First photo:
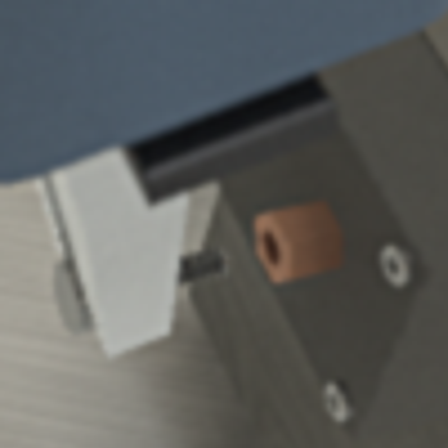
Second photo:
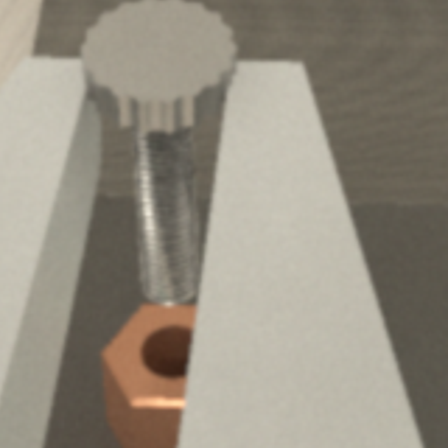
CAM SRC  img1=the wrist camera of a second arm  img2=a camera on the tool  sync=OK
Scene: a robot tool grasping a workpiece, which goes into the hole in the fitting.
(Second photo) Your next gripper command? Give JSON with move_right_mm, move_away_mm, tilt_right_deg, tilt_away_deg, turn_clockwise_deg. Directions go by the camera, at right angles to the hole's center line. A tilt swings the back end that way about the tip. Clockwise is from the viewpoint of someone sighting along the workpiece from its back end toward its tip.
{"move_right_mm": 0.0, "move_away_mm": 0.0, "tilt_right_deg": 0, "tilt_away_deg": 0, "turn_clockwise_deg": 0}
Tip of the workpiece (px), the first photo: [221, 260]
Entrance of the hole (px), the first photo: [271, 248]
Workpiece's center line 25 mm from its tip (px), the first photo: [83, 294]
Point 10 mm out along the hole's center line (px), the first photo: [217, 261]
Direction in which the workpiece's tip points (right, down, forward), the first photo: [0.94, -0.17, 0.29]
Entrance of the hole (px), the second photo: [173, 351]
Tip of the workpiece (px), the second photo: [170, 284]
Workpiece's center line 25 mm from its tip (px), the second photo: [160, 76]
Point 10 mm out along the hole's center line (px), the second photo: [170, 278]
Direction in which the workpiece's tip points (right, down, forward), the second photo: [-0.02, 0.76, 0.66]
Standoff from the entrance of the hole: 9 mm
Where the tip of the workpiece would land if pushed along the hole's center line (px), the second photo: [173, 351]
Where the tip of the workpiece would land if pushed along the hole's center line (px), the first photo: [271, 248]
